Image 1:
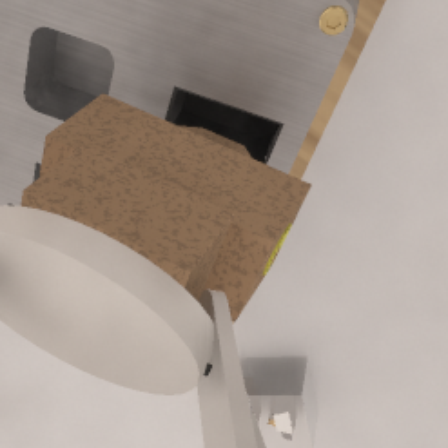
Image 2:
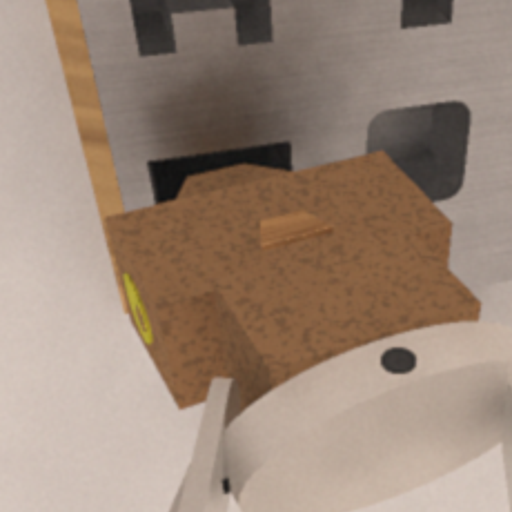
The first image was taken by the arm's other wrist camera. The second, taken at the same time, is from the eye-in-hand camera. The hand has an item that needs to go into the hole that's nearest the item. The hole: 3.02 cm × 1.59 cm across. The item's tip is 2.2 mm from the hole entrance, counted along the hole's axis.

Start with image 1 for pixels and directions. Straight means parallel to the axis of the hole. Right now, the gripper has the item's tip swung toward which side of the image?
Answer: Right

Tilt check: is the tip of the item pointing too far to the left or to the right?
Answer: right
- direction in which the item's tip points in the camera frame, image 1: [0.48, -0.54, 0.70]
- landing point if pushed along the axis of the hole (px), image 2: [216, 178]
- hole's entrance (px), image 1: [218, 133]

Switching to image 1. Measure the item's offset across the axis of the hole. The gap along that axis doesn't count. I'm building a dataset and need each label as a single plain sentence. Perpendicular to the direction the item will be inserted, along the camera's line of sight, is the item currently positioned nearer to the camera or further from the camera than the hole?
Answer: It is positioned further from the camera.

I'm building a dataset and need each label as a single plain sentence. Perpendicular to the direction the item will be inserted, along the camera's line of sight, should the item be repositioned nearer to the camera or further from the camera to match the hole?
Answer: It should be repositioned nearer to the camera.
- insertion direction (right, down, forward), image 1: [0.34, -0.60, 0.72]
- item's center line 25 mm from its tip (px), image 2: [260, 240]
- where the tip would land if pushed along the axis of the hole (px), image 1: [221, 143]
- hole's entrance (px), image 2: [224, 187]

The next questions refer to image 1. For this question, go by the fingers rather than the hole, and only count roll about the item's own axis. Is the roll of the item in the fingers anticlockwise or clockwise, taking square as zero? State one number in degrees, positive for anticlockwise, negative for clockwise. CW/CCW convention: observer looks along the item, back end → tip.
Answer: -0.3
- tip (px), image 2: [218, 182]
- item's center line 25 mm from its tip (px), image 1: [186, 181]
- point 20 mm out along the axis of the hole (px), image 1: [203, 164]
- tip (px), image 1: [219, 146]
